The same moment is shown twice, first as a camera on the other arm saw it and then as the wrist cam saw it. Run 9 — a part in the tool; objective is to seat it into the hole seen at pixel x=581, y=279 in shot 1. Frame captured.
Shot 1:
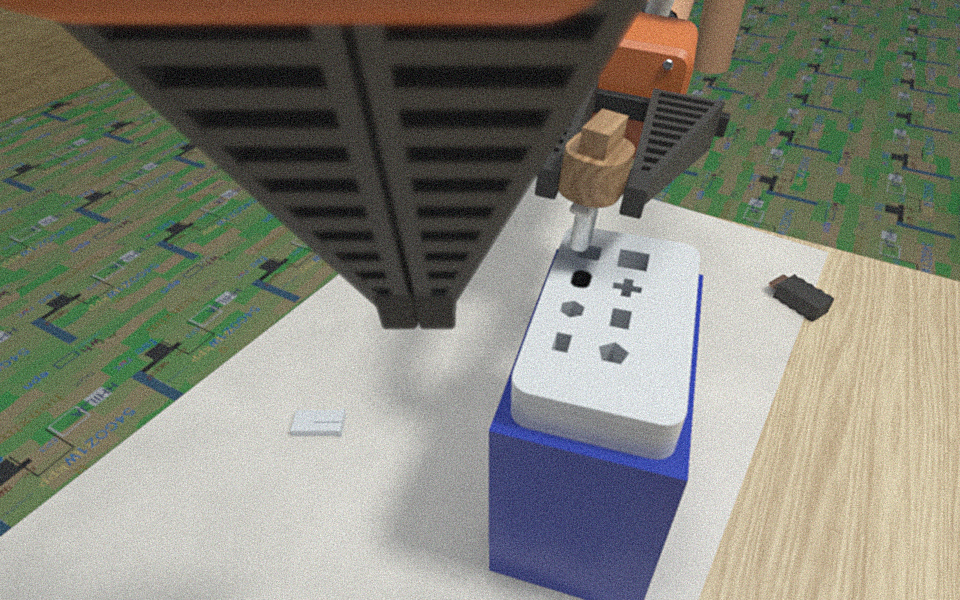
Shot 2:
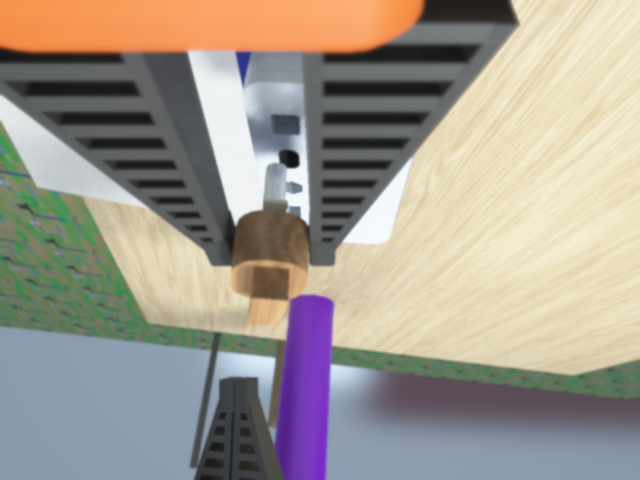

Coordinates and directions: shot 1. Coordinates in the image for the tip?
[580, 244]
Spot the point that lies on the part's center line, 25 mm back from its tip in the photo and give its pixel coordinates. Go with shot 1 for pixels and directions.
[591, 192]
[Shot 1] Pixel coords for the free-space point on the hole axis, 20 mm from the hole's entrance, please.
[586, 241]
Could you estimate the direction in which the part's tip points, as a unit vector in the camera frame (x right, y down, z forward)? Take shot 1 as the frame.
[-0.08, 0.78, 0.63]
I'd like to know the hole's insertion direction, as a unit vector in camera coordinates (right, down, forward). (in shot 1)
[0.00, 0.76, 0.65]
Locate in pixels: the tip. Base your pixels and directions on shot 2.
[275, 172]
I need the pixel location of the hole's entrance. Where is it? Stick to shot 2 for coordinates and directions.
[289, 159]
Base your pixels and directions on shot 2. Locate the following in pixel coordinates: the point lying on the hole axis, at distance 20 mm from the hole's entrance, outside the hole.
[283, 202]
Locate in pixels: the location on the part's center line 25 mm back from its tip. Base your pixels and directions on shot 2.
[272, 230]
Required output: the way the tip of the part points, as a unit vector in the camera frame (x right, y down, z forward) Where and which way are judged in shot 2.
[0.00, -0.86, 0.51]
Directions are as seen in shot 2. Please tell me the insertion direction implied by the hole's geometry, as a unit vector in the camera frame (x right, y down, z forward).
[0.07, -0.88, 0.46]
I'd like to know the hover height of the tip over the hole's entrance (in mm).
12 mm
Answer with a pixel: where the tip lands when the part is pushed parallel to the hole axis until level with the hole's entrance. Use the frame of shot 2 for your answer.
[279, 146]
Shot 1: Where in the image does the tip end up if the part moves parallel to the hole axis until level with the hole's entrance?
[577, 266]
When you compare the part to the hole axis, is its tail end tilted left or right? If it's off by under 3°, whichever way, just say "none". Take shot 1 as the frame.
Right
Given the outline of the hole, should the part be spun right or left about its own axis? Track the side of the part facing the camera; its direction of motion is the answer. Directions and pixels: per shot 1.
Right
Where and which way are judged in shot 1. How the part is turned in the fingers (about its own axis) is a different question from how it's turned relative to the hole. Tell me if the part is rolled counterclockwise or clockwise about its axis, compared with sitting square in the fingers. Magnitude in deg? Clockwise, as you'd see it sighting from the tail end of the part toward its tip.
Clockwise, 11°
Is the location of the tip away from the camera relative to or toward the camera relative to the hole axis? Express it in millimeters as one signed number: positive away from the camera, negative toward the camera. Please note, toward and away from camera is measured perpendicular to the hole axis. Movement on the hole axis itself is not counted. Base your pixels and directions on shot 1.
8
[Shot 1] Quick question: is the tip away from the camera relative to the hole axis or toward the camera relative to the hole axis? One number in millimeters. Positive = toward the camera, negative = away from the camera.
-8
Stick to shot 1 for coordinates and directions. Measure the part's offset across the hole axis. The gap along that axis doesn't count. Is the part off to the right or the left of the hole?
It's off to the left.
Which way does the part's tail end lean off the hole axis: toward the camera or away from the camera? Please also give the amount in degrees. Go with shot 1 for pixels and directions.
Away, 3°
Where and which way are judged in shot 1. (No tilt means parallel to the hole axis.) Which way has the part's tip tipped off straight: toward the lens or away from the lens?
Toward the lens, by 3°.
